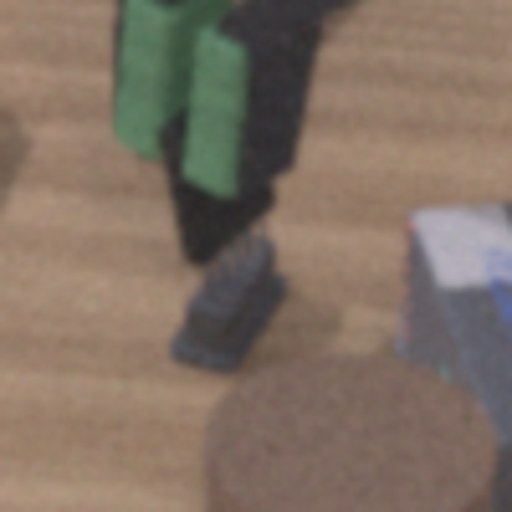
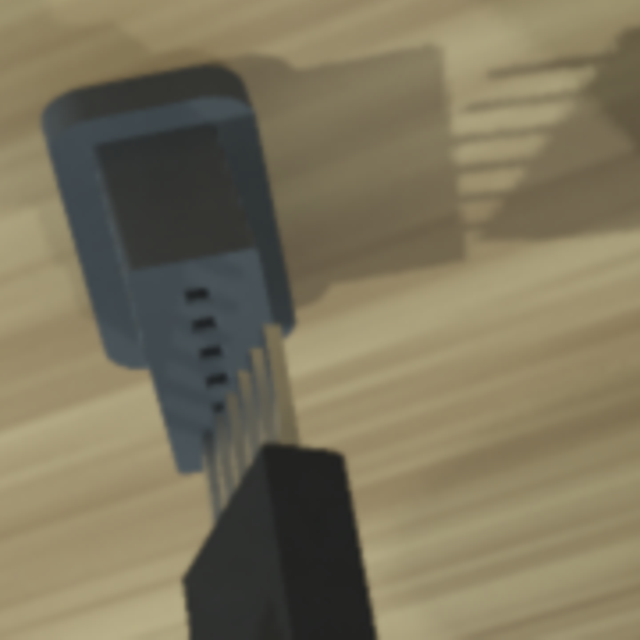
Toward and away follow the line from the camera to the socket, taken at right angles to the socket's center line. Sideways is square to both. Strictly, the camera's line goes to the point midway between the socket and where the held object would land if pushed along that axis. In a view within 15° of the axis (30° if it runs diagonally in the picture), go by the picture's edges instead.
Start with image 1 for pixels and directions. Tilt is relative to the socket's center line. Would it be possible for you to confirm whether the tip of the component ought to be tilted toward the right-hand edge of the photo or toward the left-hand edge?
It ought to be tilted toward the left-hand edge.
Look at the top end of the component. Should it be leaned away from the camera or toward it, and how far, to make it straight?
Away from the camera, 2 degrees
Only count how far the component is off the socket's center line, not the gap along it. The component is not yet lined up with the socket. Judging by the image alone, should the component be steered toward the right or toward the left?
Toward the left
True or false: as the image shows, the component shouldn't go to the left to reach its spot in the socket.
False
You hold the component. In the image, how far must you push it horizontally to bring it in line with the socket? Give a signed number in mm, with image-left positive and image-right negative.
+0.8 mm
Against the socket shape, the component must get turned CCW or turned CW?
CCW
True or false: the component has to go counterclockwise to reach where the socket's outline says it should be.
True.
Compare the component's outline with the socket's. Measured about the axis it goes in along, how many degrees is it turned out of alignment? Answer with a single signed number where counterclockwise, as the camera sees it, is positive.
-18 degrees
